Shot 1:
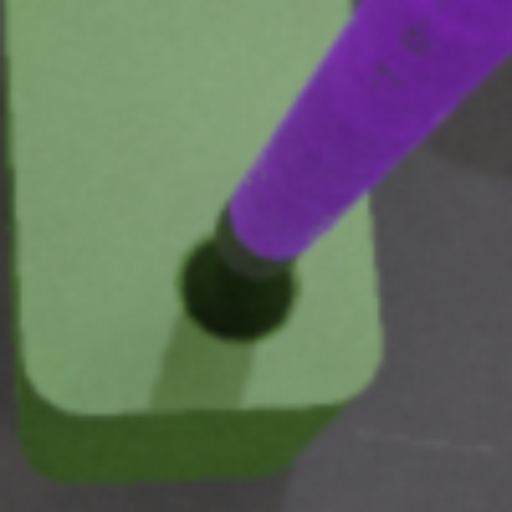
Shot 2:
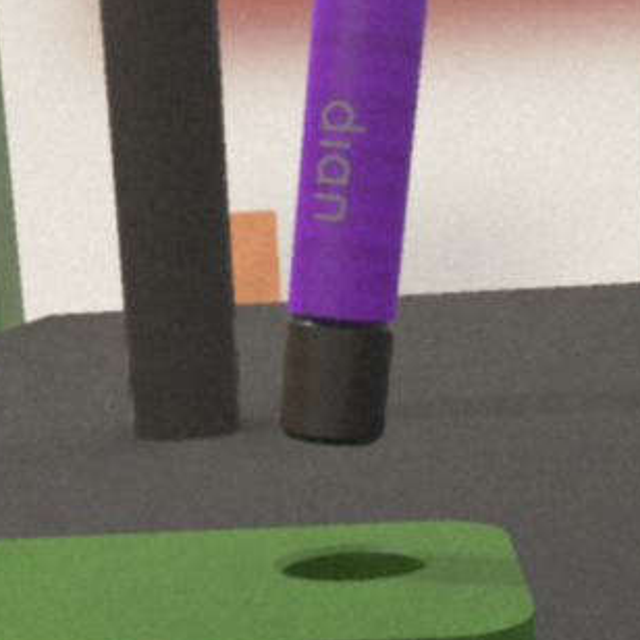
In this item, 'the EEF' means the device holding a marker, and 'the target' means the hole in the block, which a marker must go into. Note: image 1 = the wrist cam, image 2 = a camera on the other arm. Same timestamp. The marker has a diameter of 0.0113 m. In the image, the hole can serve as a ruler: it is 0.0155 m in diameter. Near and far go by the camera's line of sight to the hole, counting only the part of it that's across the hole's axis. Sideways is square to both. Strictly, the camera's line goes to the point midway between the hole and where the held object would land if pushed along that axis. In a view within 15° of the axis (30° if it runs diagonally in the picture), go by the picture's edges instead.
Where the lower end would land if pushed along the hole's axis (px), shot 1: (240, 272)
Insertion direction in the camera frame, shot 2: [0.06, 0.97, 0.22]
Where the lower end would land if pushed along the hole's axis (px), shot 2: (336, 561)
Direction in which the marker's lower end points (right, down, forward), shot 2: [-0.09, 0.97, 0.22]
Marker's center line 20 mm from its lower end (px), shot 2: (347, 247)
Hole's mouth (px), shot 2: (353, 561)
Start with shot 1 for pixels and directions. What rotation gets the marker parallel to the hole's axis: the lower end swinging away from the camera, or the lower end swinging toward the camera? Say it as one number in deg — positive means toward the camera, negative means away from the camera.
7.1
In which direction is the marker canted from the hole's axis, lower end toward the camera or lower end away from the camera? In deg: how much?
7.1° away
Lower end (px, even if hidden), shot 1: (257, 235)
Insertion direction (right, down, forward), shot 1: [0.00, 0.18, 0.98]
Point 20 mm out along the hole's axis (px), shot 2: (343, 375)
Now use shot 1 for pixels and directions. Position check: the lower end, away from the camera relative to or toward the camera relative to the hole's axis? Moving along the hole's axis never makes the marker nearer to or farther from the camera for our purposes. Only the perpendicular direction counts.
Away
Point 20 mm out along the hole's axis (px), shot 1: (265, 230)
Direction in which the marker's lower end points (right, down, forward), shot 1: [-0.01, 0.04, 1.00]
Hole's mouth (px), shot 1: (238, 285)
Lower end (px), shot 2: (329, 438)
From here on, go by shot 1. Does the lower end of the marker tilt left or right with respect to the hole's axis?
Left
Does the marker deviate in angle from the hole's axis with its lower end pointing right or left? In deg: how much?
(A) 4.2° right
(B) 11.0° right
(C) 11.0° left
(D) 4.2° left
D
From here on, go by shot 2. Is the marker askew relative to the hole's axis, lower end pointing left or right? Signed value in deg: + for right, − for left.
-8.2
